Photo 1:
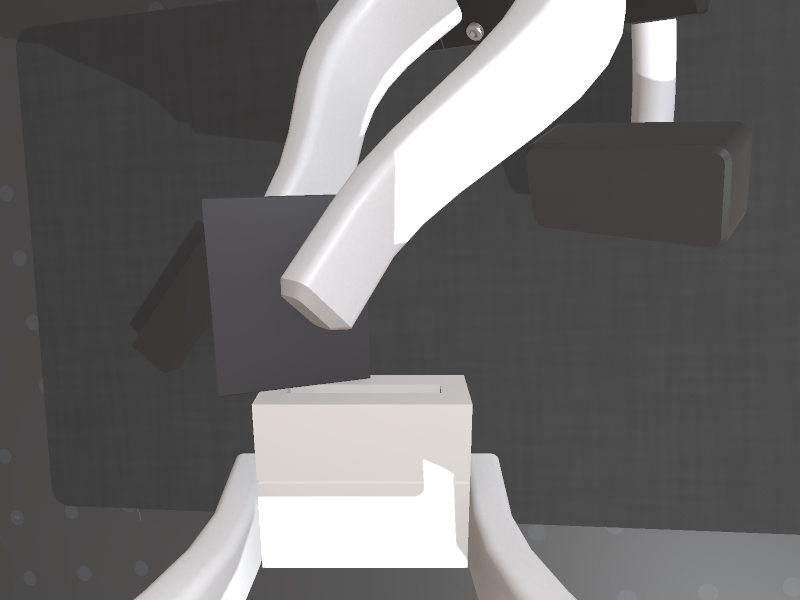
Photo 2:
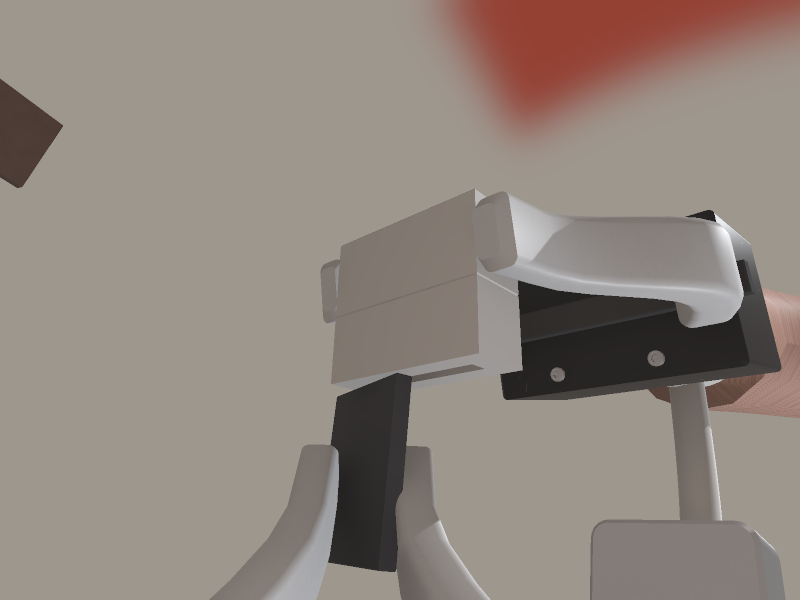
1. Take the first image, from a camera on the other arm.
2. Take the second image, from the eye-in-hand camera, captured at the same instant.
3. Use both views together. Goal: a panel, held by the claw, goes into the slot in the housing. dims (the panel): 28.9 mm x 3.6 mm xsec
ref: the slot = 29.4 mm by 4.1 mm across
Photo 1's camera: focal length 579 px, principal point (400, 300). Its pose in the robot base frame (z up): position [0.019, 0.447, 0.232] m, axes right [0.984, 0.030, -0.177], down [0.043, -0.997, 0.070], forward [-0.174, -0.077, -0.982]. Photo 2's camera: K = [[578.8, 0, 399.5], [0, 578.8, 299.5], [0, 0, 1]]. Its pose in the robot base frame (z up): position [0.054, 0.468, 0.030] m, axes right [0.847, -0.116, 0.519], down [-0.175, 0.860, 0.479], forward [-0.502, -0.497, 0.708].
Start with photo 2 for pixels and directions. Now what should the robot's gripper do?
Tilt the panel's rear end 4° right, pivoting on its leading end. Turn it 17° clockwise, as seen from its rear end. Shift the panel 11 mm right and 8 mm to the near side. Then slide it straight in.
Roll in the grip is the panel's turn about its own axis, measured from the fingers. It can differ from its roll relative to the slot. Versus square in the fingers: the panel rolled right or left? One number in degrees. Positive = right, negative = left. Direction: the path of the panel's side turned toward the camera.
+30
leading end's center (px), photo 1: (296, 384)
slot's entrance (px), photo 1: (364, 388)
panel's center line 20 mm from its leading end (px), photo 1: (290, 283)
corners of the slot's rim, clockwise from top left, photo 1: (290, 384), (439, 384), (441, 393), (286, 393)
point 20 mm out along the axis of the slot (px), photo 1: (362, 287)
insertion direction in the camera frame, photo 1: [0.00, 0.97, 0.24]
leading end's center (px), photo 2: (371, 387)
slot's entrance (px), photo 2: (420, 377)
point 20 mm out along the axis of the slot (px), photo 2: (419, 477)
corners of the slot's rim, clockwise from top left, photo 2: (364, 385), (472, 364), (484, 368), (377, 388)
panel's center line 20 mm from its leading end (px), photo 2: (361, 480)
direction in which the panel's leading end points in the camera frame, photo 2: [0.09, -0.92, 0.39]
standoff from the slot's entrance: 0 mm
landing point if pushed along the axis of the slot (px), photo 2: (371, 385)
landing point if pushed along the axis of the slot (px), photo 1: (296, 386)
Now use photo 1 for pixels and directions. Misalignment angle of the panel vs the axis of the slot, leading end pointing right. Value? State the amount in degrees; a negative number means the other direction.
+1
